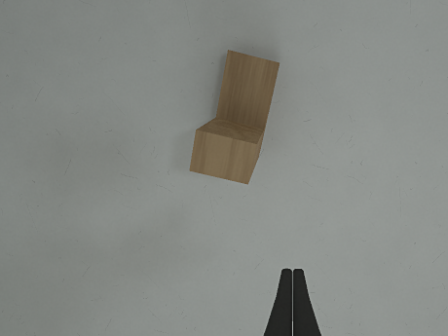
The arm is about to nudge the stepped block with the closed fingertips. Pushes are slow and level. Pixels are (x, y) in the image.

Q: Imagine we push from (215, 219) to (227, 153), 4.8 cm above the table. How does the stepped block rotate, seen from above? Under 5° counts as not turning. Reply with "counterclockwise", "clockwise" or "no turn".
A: no turn
